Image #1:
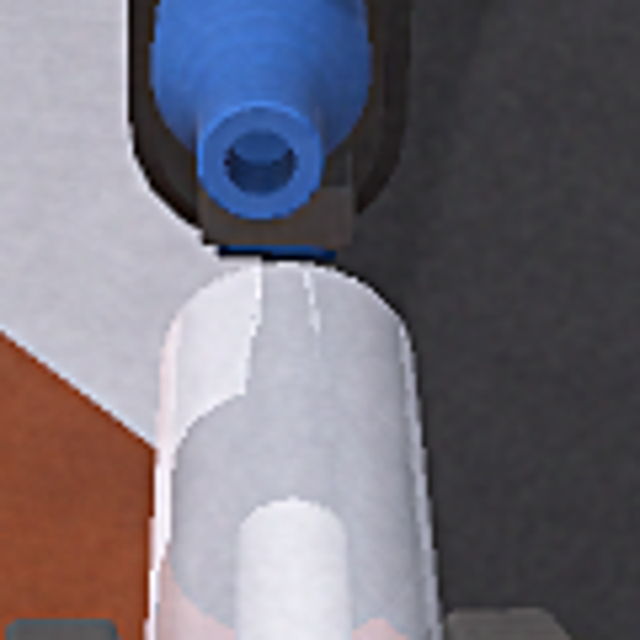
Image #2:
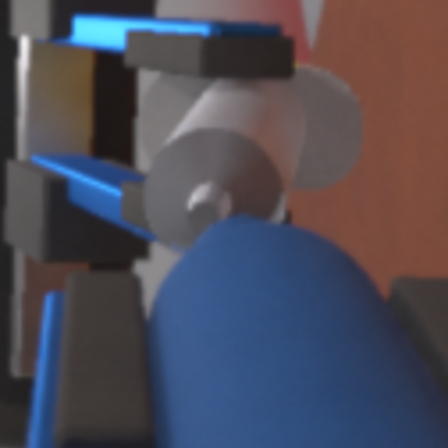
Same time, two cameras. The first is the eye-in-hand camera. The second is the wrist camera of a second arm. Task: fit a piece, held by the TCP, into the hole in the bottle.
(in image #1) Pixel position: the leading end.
(284, 283)

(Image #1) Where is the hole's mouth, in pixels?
(260, 163)

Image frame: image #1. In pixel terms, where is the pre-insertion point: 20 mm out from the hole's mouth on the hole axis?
(260, 253)

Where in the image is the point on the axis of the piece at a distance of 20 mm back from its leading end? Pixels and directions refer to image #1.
(289, 446)

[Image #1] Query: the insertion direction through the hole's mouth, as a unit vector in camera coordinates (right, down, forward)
[0.06, -0.31, 0.95]

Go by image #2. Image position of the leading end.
(203, 217)

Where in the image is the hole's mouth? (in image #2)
(242, 270)

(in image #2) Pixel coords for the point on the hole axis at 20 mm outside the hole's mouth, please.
(227, 222)

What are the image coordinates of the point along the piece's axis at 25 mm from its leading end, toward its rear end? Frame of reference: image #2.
(224, 177)

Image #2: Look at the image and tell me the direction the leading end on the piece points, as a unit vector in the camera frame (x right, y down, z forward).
[-0.16, -0.01, -0.99]

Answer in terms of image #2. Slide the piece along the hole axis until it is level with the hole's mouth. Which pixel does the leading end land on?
(222, 287)

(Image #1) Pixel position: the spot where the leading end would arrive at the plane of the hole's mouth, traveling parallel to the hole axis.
(281, 142)

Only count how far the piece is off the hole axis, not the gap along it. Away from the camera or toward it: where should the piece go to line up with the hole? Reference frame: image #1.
Away from it

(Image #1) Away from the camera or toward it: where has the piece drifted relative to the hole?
Toward it

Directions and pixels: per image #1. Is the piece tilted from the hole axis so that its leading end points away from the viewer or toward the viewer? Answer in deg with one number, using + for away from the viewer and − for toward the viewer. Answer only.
-9.7

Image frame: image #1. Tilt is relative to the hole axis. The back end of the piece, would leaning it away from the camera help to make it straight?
No

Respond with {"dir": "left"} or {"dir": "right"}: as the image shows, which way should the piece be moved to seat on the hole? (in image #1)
{"dir": "left"}

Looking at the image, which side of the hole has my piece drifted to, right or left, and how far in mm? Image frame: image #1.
Right, 2 mm
